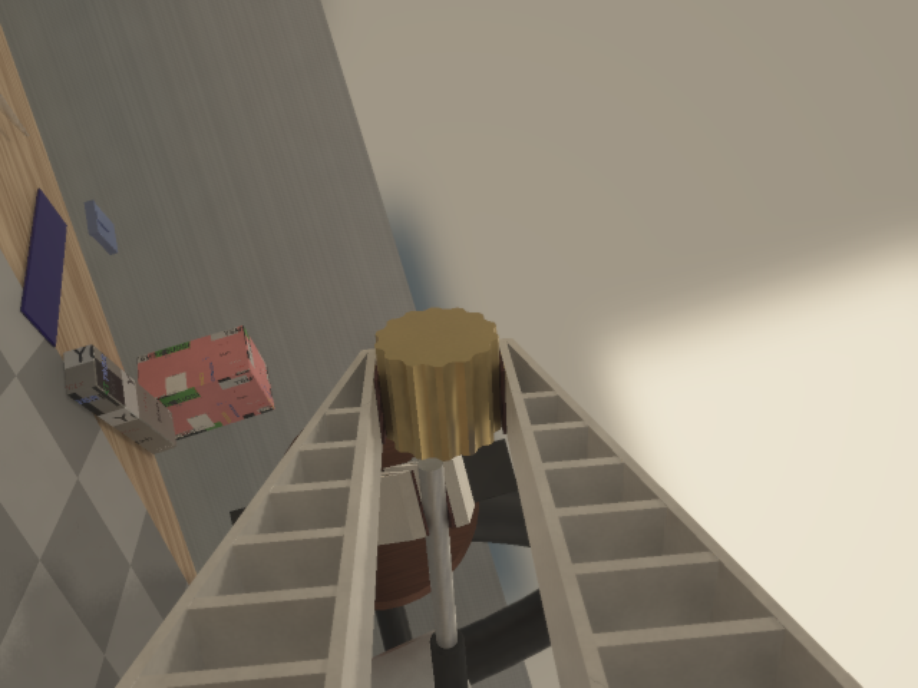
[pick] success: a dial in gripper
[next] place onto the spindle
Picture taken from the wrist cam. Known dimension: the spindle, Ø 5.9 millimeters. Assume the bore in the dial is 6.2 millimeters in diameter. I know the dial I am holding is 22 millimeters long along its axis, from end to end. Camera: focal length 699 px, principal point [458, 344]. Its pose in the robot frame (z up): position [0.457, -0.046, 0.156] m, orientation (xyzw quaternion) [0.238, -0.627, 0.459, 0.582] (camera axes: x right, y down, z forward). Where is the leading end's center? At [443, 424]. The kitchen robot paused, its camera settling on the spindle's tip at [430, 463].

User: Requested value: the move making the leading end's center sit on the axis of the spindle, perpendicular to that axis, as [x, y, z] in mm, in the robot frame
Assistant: [0.5, -2.6, -3.3]

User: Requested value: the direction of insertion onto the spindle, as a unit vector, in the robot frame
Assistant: [-0.99, 0.00, -0.16]

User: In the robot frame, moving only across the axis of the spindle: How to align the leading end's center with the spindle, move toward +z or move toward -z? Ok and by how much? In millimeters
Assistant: 3 mm -z

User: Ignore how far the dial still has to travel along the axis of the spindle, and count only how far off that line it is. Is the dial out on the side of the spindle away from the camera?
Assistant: No

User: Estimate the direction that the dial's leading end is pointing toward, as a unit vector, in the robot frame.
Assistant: [-0.99, 0.00, -0.16]
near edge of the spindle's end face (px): [430, 471]
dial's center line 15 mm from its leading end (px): [438, 365]
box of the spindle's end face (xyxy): [417, 455, 443, 471]
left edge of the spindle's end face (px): [417, 464]
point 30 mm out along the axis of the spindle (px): [419, 350]
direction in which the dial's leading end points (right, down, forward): [0.05, 0.87, 0.49]

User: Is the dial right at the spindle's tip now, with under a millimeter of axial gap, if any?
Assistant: no
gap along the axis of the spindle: 12 mm
